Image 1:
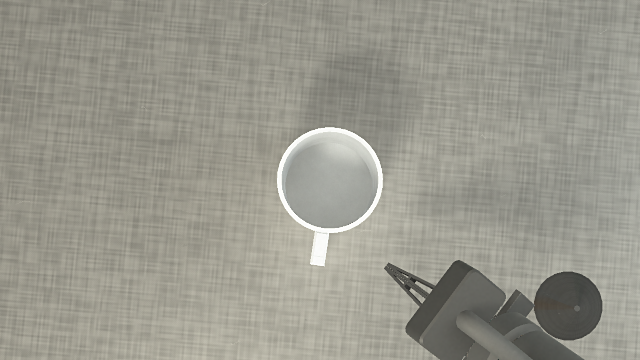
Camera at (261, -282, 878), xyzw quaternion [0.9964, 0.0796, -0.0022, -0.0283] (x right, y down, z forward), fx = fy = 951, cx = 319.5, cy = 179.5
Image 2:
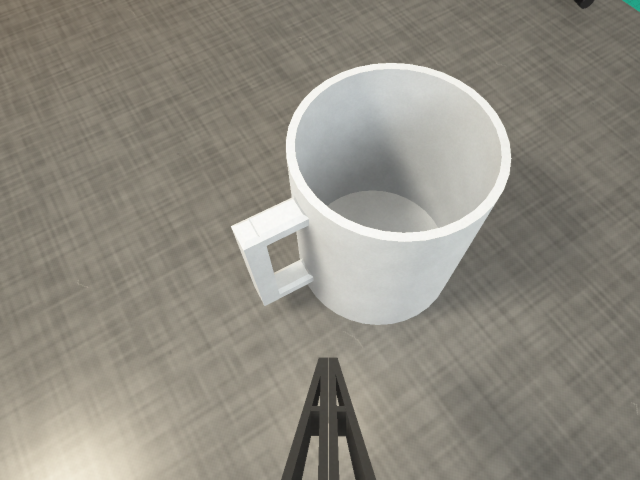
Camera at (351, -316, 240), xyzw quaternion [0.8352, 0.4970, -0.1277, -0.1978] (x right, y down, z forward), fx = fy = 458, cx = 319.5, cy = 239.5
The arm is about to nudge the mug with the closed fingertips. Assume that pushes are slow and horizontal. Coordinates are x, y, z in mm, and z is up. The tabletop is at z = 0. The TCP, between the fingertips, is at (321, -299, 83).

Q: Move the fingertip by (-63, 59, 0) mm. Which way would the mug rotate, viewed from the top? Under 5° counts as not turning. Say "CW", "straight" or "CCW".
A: straight

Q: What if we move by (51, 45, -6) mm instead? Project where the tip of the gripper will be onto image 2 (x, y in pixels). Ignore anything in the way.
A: (526, 440)

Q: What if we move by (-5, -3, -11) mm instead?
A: (314, 362)

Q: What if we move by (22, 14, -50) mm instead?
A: (382, 419)

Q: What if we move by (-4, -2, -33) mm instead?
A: (319, 373)
